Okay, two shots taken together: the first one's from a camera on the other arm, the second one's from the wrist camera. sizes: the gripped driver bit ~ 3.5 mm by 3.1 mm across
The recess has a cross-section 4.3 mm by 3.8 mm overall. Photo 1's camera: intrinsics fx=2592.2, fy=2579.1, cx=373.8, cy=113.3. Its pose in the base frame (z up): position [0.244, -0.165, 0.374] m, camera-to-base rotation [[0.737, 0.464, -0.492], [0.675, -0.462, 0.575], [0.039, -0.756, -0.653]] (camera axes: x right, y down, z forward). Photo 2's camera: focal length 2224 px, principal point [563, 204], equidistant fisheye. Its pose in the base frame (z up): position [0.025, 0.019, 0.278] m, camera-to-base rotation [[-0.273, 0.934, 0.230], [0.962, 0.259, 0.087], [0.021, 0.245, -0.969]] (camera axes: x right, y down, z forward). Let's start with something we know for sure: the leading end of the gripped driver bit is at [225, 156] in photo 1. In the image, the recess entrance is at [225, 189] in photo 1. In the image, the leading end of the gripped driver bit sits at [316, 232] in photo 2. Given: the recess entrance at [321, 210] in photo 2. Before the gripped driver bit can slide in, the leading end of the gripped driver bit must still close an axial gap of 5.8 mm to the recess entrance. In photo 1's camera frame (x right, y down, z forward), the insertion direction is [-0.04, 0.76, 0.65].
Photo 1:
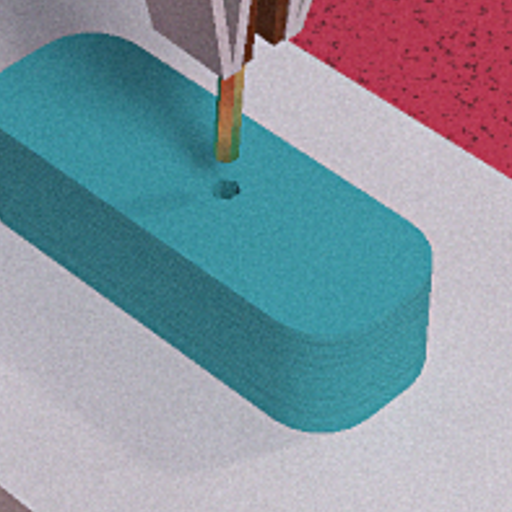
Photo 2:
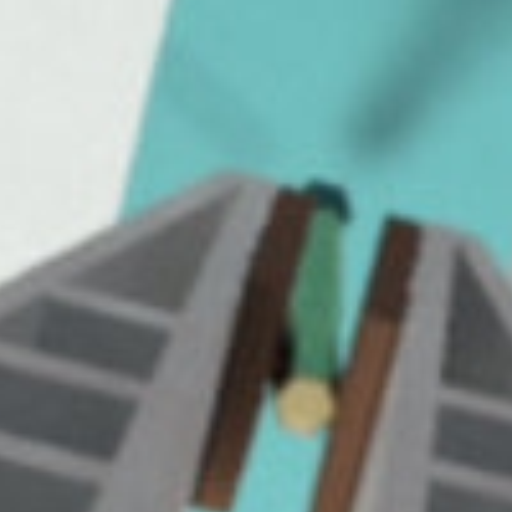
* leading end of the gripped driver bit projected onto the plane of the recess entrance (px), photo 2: [324, 209]
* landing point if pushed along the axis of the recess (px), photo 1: [225, 188]
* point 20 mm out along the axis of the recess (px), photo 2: [292, 297]
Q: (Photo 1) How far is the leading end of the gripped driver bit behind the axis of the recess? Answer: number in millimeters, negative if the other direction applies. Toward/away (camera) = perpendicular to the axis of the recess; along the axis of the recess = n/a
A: 0.2
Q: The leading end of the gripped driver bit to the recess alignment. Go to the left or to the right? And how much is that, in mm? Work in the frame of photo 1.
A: left, 0.1 mm
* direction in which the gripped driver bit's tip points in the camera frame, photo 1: [-0.09, 0.79, 0.61]
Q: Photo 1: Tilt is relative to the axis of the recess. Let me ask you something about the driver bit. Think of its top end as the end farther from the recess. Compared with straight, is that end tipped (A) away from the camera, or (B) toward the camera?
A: A
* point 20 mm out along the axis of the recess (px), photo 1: [225, 76]
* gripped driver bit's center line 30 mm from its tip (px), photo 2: [305, 398]
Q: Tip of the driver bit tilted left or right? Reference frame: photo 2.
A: Left
